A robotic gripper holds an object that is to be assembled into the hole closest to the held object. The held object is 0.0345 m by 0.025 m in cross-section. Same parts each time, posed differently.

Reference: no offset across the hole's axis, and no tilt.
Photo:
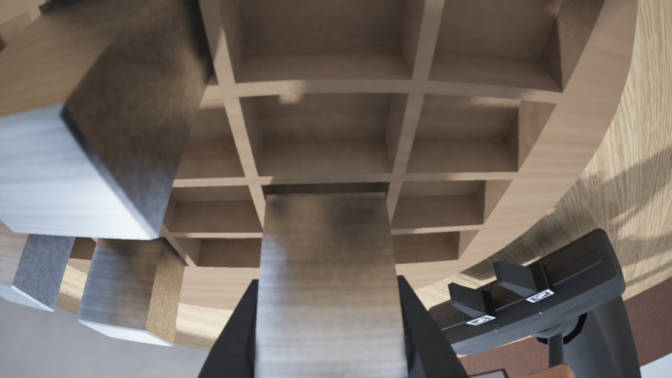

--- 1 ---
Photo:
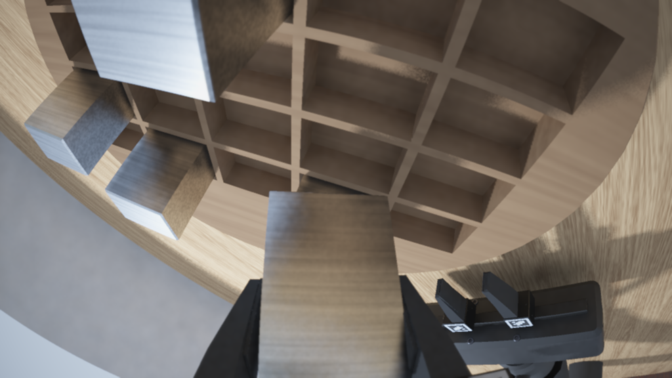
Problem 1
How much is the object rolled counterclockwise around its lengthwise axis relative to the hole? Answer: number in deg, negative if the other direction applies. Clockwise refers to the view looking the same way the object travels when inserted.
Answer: -1

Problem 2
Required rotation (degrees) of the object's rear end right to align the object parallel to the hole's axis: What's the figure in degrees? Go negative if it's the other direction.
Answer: -18

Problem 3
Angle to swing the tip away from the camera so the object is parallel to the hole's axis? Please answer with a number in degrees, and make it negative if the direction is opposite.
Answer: -5

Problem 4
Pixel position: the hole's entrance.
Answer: [348, 158]

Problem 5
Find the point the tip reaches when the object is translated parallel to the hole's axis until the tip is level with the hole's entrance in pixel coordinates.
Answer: [347, 153]

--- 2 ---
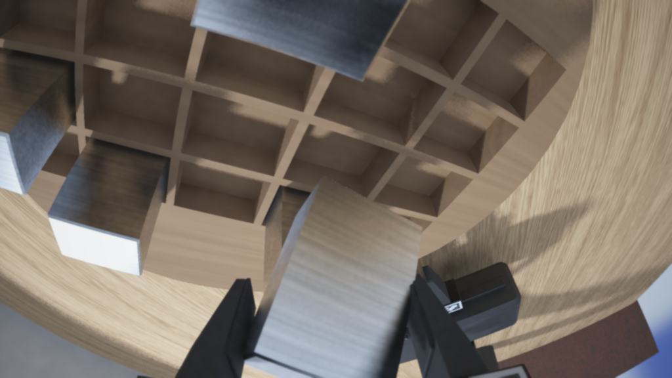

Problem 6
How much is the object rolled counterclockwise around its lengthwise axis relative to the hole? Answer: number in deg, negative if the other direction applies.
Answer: 0

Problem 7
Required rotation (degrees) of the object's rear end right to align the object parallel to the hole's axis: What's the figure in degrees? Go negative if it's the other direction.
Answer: 21

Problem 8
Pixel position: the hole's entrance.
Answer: [340, 165]

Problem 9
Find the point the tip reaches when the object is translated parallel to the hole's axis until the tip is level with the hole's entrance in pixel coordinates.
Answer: [346, 158]
